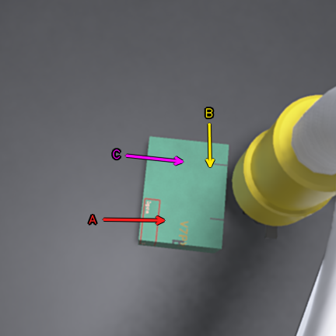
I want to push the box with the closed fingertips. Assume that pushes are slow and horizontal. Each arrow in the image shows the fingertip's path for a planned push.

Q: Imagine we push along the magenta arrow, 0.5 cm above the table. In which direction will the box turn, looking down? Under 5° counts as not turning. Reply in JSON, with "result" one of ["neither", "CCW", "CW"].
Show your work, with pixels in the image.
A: The push goes from [126, 155] to [181, 161].
In the image, it goes mostly right.
The center of mass is at [182, 195]. Projected to the push's height, it's at [180, 199].
The push's line passes above the center of mass.
Pushing right, above the center of mass, turns it clockwise.
Answer: {"result": "CW"}
